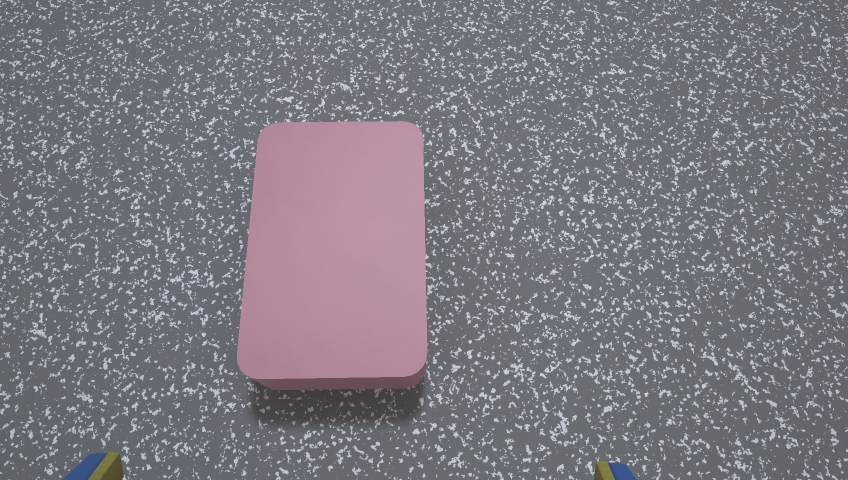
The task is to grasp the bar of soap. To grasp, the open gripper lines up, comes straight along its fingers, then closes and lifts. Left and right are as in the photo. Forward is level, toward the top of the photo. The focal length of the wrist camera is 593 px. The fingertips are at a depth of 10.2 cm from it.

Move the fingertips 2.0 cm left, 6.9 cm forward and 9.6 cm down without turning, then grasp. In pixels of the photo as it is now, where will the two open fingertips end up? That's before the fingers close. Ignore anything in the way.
(224, 263) and (446, 268)

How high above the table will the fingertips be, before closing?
0.8 cm

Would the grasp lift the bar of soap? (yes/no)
yes
